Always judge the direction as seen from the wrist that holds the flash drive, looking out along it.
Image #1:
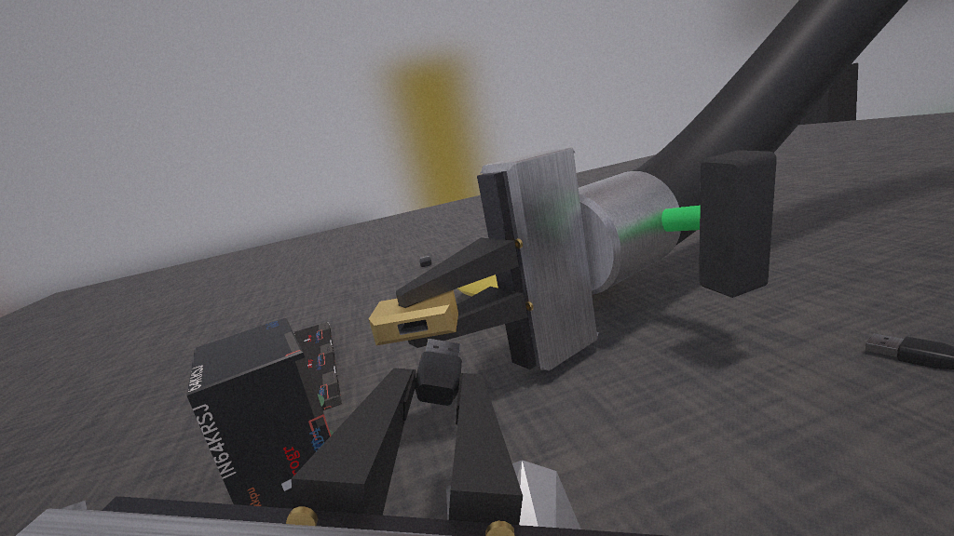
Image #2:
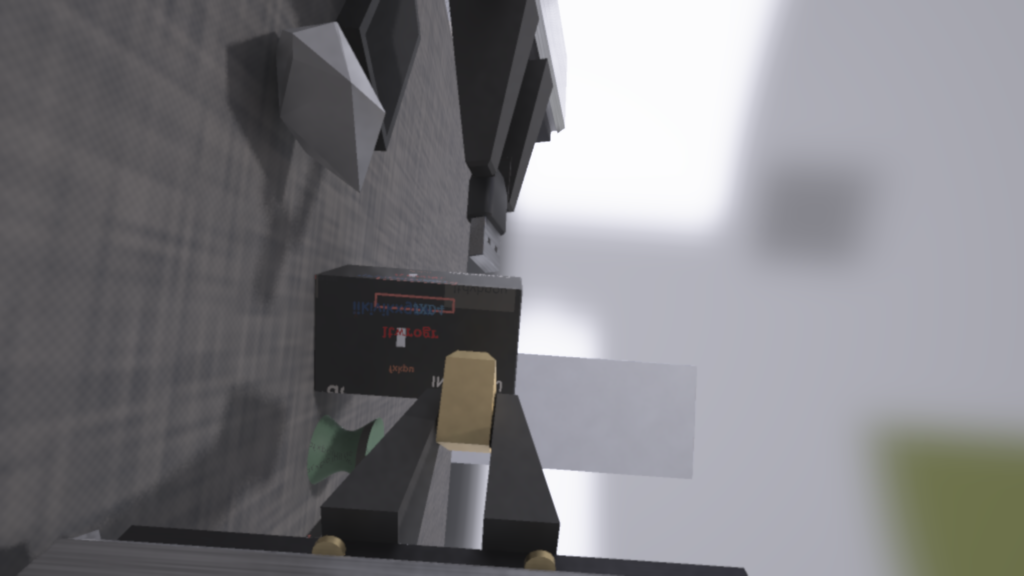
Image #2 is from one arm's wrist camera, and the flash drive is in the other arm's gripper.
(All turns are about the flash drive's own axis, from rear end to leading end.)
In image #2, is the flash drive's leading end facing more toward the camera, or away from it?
toward
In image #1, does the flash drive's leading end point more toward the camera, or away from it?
away
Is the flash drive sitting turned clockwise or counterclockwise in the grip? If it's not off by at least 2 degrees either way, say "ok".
clockwise
